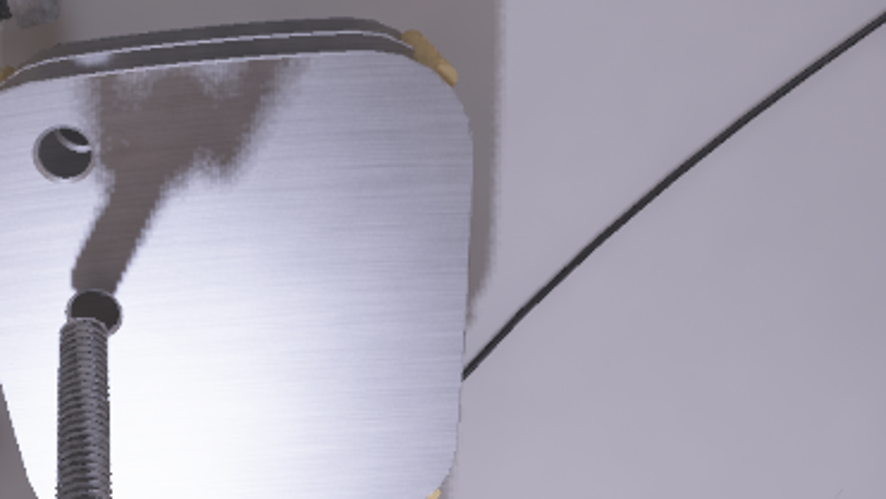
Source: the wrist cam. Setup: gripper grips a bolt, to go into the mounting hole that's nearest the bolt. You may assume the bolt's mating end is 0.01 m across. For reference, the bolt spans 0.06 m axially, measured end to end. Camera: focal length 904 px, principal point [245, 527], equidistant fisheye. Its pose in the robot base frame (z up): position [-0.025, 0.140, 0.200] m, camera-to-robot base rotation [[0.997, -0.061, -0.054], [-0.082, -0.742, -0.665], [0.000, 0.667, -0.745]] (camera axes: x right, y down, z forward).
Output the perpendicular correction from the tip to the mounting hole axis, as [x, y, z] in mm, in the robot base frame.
[0.9, -0.5, 0.0]
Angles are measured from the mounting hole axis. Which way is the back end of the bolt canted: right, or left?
It's canted right.
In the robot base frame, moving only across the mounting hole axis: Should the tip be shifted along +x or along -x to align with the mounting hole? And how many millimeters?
0.9 mm +x
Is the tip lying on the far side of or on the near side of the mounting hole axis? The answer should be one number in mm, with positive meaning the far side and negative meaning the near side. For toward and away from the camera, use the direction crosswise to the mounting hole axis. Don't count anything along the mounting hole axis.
-0.1
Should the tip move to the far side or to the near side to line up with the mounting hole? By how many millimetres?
0.1 mm to the far side
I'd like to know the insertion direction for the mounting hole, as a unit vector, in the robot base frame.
[0.00, 0.00, -1.00]
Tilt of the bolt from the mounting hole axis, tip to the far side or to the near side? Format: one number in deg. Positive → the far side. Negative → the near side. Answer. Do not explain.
-16
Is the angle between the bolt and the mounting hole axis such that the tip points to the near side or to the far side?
Near side
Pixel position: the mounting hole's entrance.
[94, 314]
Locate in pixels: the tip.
[83, 332]
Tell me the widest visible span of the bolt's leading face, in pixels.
49
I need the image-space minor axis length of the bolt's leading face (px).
32
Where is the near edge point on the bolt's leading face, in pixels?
[89, 316]
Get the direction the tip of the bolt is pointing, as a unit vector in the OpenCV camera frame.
[-0.10, -0.87, 0.49]
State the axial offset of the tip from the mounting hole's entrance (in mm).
8.2
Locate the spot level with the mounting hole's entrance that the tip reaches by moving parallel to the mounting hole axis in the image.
[89, 313]
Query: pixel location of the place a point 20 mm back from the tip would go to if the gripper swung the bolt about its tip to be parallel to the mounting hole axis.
[67, 388]
